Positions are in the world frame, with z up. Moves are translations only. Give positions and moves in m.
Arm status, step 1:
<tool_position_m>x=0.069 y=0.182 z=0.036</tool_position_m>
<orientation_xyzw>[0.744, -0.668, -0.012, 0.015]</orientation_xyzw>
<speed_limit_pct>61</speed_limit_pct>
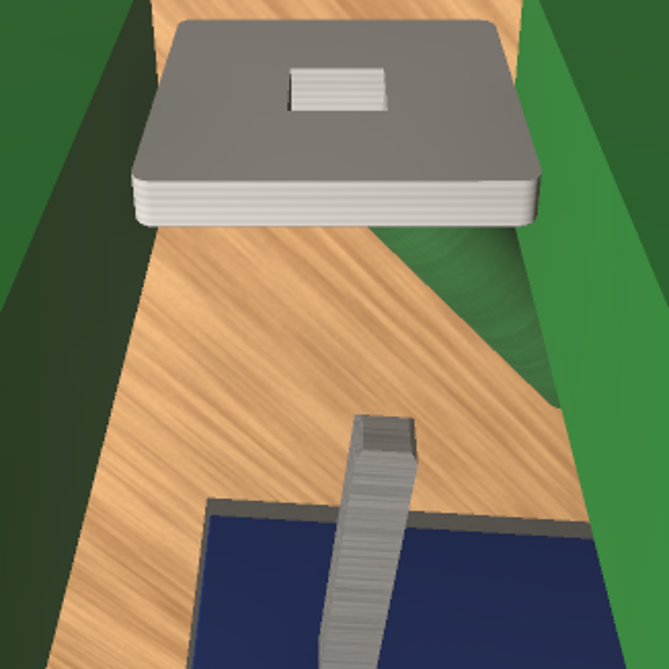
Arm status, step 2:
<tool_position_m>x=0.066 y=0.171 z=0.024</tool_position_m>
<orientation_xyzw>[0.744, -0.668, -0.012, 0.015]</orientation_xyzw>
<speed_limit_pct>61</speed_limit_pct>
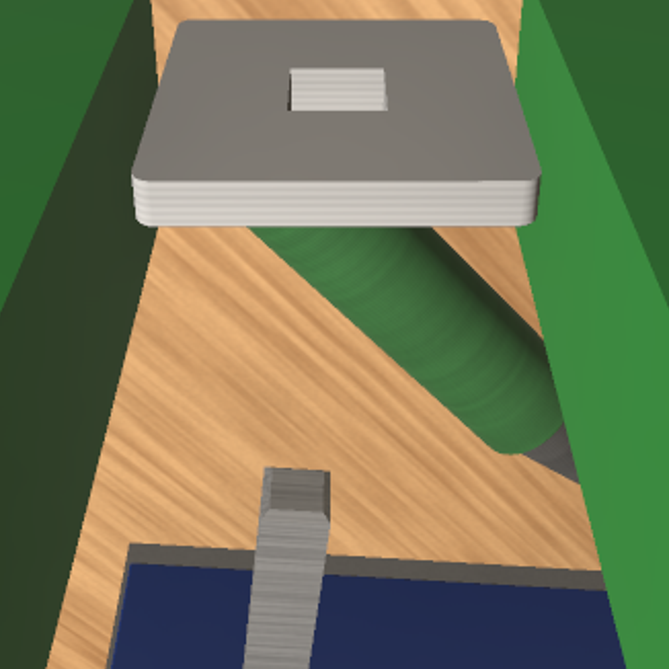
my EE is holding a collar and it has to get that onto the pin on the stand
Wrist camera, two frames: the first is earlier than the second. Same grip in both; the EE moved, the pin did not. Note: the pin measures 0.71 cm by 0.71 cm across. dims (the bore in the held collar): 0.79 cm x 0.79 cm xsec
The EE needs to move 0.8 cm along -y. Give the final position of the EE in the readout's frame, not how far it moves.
x=0.066 y=0.163 z=0.024
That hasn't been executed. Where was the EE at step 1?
x=0.069 y=0.182 z=0.036
